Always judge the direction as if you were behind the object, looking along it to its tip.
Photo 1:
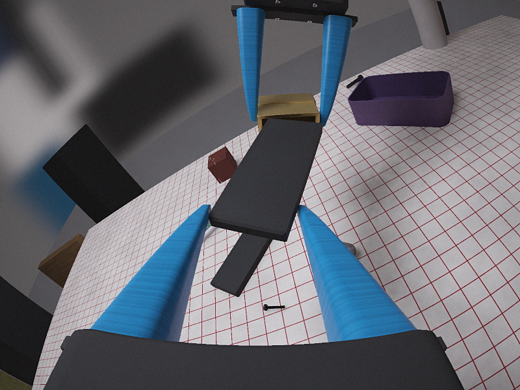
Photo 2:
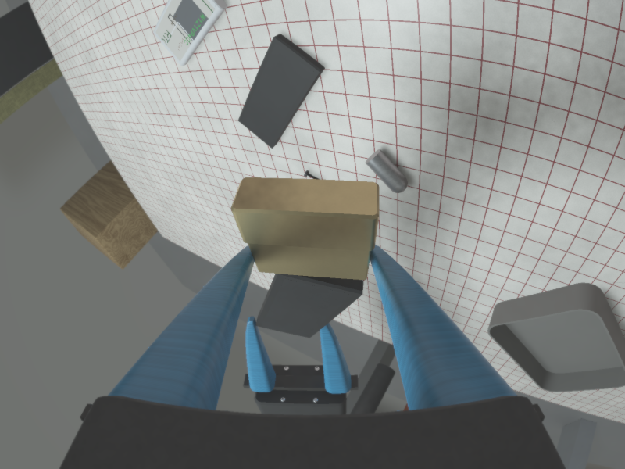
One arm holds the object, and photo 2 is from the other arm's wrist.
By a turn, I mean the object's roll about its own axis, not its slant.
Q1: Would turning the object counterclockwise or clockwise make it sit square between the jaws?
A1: Clockwise

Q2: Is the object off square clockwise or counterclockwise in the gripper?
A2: Counterclockwise

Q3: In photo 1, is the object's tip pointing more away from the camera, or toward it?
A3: Away
